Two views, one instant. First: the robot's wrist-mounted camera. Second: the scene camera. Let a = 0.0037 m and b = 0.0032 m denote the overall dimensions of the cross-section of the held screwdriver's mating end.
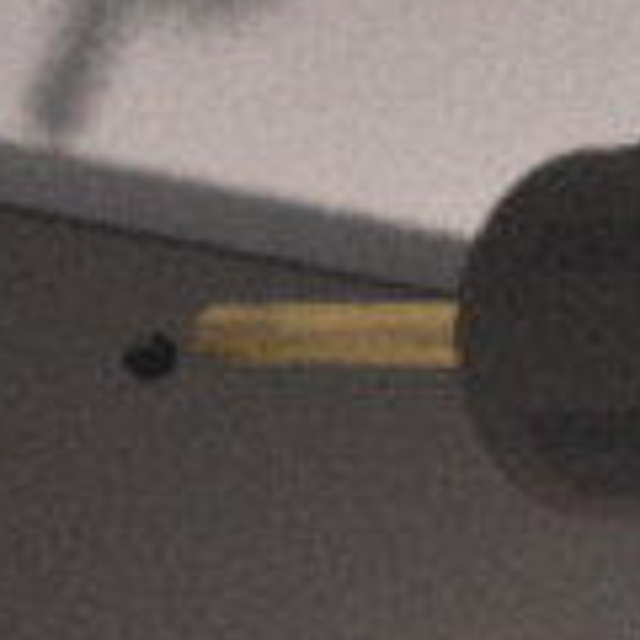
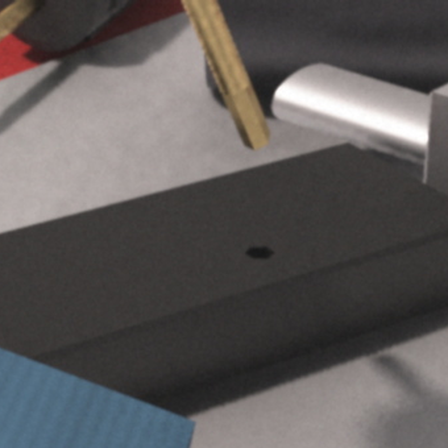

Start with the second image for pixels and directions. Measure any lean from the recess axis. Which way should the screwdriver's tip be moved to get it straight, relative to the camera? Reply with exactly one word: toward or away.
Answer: toward

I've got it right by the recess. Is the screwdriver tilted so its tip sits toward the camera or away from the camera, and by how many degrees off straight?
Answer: Tip away from the camera, 22°

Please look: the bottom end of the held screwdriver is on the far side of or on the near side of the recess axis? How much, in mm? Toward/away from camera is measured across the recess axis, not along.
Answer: 3.5 mm to the near side

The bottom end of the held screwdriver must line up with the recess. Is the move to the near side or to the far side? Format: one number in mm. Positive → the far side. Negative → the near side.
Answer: 3.5

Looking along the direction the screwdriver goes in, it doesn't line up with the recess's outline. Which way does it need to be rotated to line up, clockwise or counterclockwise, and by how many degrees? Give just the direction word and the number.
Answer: clockwise 11

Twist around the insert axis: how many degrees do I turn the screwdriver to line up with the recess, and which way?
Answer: 11°, clockwise
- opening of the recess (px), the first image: (150, 356)
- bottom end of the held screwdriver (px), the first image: (214, 334)
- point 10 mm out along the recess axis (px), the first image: (159, 361)
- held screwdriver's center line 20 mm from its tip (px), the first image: (399, 334)
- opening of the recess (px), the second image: (259, 252)
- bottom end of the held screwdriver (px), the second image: (258, 140)
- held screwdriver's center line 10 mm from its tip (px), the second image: (234, 84)
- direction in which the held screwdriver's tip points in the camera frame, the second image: [0.26, 0.59, 0.77]
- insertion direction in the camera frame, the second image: [-0.04, 0.86, 0.51]
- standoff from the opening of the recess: 17.5 mm
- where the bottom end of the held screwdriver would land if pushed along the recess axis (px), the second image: (255, 264)
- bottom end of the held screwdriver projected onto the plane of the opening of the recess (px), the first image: (194, 327)

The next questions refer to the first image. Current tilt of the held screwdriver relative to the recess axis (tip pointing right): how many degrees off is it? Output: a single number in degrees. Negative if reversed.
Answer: -28

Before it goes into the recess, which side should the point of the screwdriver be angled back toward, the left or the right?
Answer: It should be angled back toward the right.
